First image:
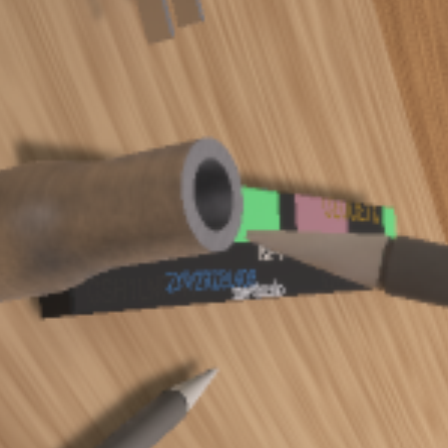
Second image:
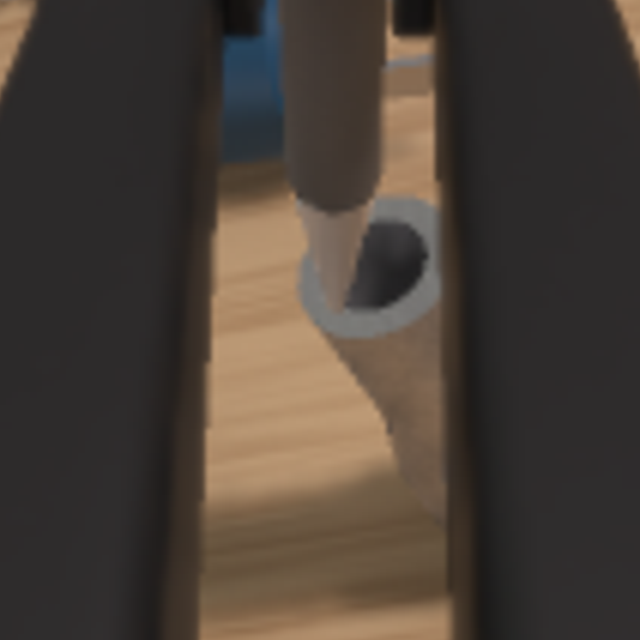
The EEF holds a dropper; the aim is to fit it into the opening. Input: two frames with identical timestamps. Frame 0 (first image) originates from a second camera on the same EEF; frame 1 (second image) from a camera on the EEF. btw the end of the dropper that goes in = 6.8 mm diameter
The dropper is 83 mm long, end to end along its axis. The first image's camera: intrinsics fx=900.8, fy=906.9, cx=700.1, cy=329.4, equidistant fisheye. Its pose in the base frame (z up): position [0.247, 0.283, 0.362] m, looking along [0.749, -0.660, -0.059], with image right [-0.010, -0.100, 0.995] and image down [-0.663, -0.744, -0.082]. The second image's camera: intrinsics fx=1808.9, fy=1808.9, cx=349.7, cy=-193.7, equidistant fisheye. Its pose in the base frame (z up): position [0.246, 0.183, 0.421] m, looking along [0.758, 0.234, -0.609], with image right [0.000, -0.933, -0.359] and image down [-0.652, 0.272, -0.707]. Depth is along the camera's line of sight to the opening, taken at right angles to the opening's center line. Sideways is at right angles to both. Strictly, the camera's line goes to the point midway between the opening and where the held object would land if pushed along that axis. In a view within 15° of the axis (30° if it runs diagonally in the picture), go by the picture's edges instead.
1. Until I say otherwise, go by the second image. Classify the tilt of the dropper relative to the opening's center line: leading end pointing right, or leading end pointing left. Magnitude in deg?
Left, 18 degrees
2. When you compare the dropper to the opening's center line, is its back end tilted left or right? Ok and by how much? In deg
Right, 18 degrees
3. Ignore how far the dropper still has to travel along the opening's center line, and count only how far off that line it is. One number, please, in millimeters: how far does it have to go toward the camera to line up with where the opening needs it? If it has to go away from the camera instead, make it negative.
-10.1 mm
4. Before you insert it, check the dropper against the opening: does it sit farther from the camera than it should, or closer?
Closer
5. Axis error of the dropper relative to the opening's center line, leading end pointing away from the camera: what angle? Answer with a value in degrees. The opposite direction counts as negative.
11
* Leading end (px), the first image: (247, 234)
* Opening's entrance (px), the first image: (213, 194)
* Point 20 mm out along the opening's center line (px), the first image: (339, 173)
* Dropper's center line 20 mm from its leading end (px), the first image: (398, 266)
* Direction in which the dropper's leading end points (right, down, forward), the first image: [-0.96, -0.20, -0.17]
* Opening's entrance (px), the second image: (376, 265)
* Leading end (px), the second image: (335, 306)
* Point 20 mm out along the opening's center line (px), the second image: (293, 139)
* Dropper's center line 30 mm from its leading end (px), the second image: (333, 79)
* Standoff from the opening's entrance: 10.6 mm
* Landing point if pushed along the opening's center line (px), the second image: (379, 367)
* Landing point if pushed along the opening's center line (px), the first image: (180, 245)
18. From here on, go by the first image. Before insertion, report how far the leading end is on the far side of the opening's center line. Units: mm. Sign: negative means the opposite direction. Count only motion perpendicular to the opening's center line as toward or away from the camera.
-9.6
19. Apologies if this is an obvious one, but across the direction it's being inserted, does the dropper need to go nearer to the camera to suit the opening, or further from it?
further
